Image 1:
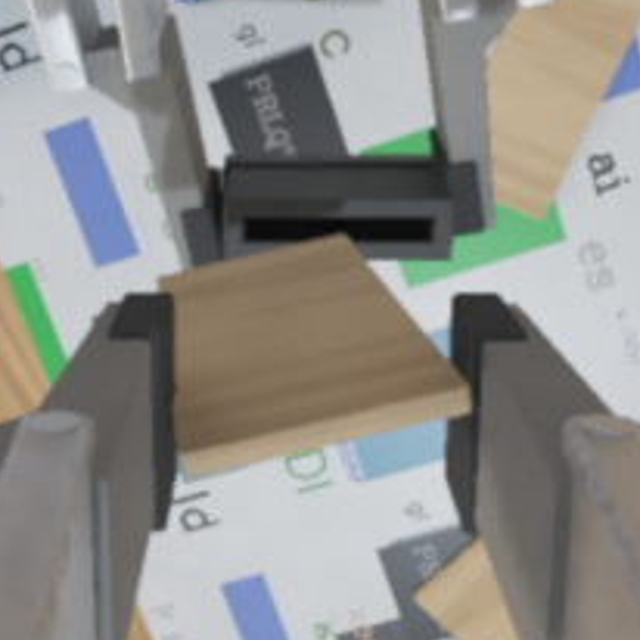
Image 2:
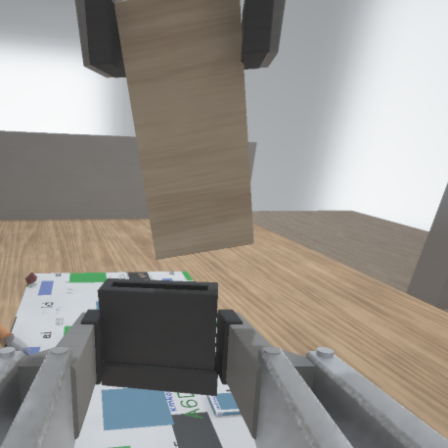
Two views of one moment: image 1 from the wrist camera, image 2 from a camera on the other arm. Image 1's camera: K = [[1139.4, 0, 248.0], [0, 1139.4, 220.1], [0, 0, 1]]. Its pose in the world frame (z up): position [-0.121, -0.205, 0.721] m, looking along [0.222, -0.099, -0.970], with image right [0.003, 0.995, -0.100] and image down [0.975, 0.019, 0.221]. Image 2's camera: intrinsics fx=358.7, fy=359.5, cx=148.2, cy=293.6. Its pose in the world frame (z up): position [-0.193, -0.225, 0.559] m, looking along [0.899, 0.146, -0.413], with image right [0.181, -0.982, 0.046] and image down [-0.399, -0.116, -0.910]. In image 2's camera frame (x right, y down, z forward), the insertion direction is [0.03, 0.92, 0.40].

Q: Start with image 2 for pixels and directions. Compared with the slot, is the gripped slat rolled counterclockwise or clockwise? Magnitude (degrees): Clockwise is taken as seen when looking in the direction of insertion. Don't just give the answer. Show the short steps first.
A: Across its tip, its midline runs from [155, 258] to [252, 242]
Matched to the slot, that would run from [156, 255] to [254, 245]
So it's rolled about 11° counterclockwise
Final answer: Counterclockwise, 11 degrees
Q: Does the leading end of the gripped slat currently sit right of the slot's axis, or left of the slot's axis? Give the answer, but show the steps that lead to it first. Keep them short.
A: Tip at [203, 250], slot at [158, 285]
Gap along the axis ≈ 13.0 mm
Pushed straight in, it lands at [202, 284]
Its miss has a component of 44.4 px right
Scale that way ≈ 2.67 px/mm
Offset = 44.4 / 2.67 = 16.6 mm
Final answer: Right
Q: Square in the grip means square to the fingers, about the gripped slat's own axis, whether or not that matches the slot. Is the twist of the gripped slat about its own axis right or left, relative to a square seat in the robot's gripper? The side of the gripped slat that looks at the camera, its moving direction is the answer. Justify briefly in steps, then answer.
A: Across its tip, its midline runs from [155, 258] to [252, 242]
Square in the fingers, that would run from [156, 255] to [254, 245]
So it's rolled about 11° right
Final answer: Right
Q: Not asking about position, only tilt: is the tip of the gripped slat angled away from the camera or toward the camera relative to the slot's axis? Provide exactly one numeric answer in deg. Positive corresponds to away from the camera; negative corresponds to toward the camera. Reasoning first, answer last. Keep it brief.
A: If it were straight, the gripped slat would be seen about 73° from end-on
It's seen about 74° from end-on
Its tail end leans 74 - 73 = 1° away from the camera, so its tip points toward the camera
Final answer: -1
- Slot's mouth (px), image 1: [338, 230]
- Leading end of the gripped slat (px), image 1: [252, 263]
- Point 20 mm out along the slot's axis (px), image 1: [344, 256]
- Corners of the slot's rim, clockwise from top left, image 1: [243, 217], [434, 217], [433, 242], [243, 242]
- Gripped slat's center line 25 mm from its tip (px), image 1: [270, 304]
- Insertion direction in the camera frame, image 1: [0.02, -0.23, 0.97]
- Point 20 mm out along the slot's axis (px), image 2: [157, 233]
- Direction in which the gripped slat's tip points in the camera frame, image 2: [0.16, 0.92, 0.37]
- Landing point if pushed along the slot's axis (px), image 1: [253, 245]
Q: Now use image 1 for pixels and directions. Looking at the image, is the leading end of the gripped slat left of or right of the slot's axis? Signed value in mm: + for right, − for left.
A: -16.4
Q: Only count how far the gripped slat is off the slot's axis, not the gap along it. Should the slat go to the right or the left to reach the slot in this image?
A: The right
